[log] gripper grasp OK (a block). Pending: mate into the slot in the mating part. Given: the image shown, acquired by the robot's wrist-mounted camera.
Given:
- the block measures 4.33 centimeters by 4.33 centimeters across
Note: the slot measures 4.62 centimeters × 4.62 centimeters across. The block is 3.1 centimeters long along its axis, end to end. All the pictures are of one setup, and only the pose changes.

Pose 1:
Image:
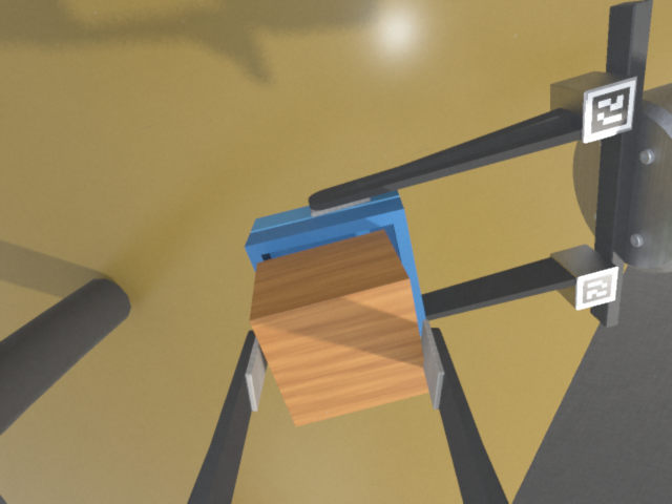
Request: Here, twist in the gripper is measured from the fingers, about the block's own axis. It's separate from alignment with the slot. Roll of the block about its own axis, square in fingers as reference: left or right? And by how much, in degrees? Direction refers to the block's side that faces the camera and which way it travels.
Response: left, 12°

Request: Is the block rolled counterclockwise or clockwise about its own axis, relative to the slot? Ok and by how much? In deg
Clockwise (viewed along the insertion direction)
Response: clockwise, 1°

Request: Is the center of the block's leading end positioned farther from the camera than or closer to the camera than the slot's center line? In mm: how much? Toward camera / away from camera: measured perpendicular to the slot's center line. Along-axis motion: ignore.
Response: closer, 0.8 mm
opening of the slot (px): (342, 293)

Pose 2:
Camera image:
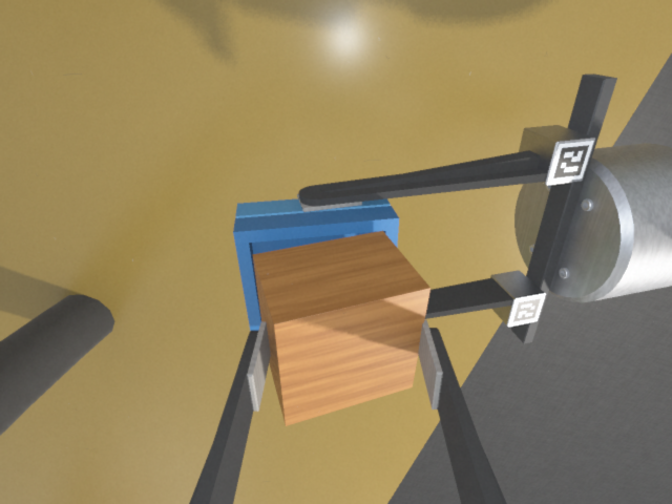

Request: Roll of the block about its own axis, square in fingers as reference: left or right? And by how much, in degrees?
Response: right, 2°

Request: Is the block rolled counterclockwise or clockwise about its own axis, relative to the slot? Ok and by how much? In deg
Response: clockwise, 1°

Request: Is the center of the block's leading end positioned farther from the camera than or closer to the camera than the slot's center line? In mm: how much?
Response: closer, 3.4 mm
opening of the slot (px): (321, 291)

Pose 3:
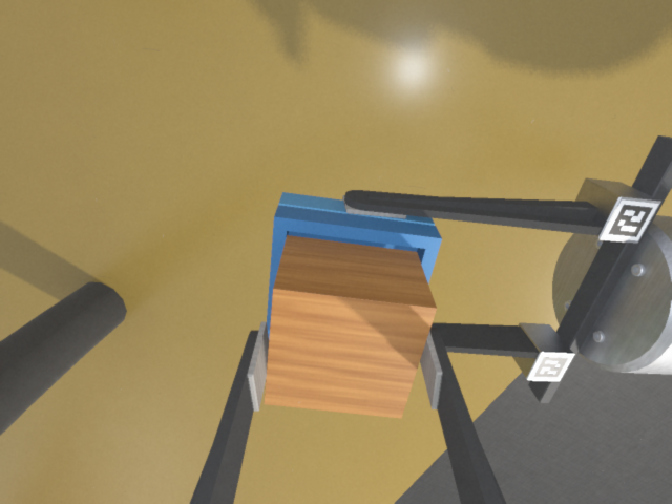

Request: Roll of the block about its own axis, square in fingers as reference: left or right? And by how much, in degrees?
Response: right, 9°

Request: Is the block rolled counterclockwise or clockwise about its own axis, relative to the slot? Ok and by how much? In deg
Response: 0°

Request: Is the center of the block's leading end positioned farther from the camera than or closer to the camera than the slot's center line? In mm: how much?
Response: closer, 0.2 mm
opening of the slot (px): (346, 297)

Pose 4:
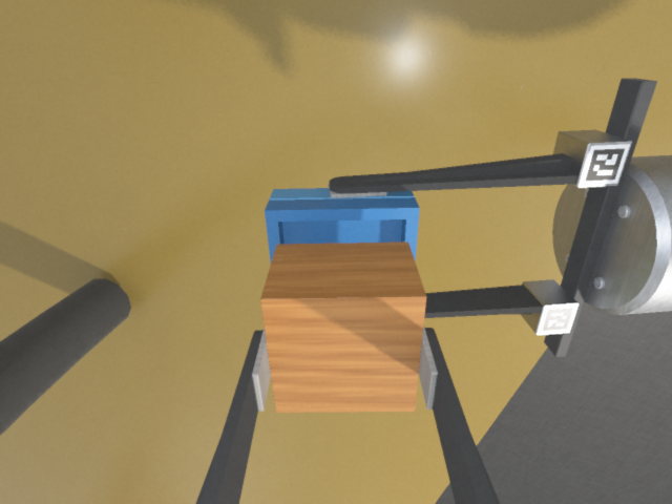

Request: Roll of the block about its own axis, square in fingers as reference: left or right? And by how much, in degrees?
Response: 0°

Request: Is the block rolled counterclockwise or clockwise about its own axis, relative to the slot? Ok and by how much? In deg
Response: 0°

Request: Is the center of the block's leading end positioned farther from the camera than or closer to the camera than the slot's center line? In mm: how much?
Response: 0.0 mm
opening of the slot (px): (342, 275)
